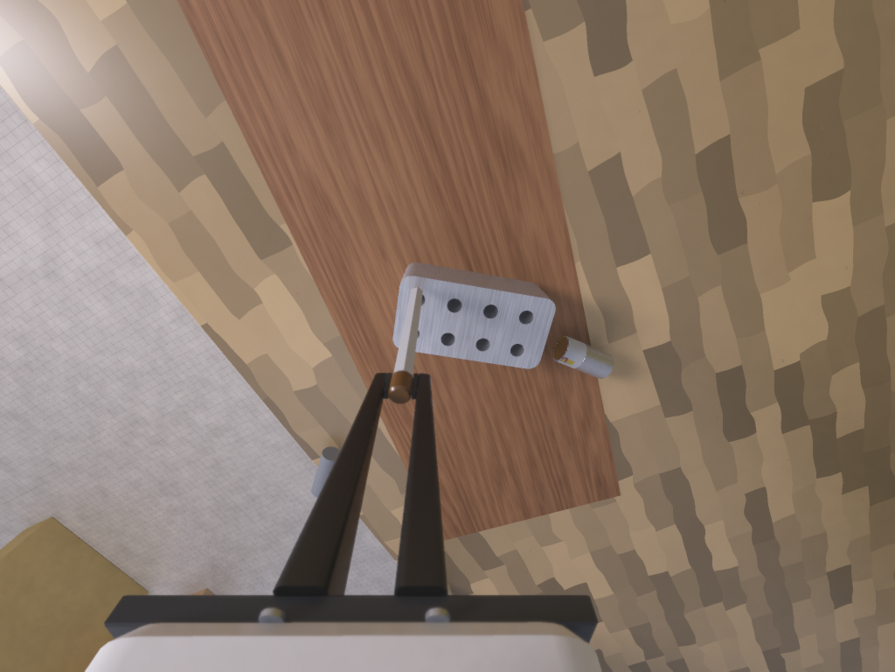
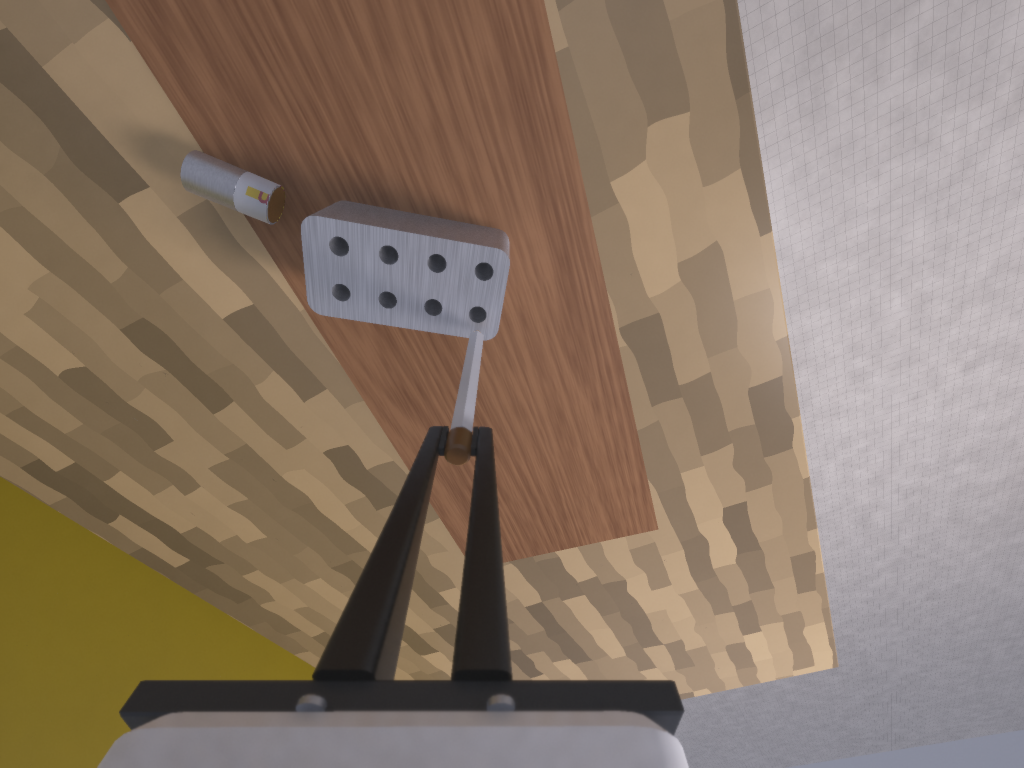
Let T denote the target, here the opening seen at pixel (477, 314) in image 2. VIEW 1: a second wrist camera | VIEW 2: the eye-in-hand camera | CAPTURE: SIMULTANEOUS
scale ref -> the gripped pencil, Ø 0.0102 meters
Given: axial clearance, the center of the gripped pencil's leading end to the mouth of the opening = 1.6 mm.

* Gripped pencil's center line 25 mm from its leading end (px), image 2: (475, 344)
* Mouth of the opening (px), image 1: (417, 299)
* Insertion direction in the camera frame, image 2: [-0.01, -0.54, 0.84]
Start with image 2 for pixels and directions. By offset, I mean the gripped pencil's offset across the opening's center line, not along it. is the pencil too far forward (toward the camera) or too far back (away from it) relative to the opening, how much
too far back, 10 mm
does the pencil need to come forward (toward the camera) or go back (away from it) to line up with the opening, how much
forward, 10 mm
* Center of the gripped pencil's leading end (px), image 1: (417, 287)
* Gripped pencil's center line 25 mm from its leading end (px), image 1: (415, 299)
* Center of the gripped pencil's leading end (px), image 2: (477, 330)
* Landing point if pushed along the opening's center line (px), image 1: (417, 286)
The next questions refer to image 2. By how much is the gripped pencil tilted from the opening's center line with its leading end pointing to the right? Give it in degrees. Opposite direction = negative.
1
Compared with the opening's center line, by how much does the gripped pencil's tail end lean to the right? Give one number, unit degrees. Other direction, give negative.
-1
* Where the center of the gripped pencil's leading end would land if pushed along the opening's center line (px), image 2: (477, 329)
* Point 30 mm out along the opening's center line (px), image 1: (415, 312)
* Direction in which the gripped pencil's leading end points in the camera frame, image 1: [-0.02, -0.46, 0.89]
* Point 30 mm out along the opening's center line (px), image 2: (474, 334)
